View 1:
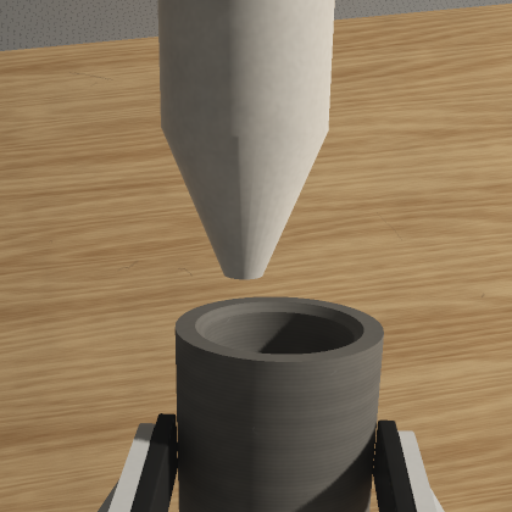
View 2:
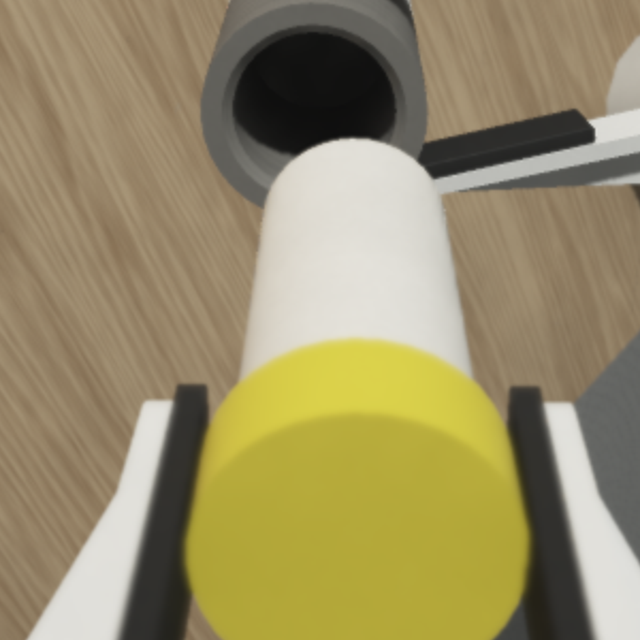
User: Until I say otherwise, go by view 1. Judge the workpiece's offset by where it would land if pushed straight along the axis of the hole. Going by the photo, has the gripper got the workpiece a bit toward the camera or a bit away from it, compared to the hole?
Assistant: A bit toward the camera, 3.8 mm.

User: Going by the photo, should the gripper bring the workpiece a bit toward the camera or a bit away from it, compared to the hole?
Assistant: A bit away from the camera, 3.8 mm.

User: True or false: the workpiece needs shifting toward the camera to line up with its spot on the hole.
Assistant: False

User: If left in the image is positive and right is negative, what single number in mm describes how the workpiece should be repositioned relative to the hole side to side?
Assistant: -5.0 mm

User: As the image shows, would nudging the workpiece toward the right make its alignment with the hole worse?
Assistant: No
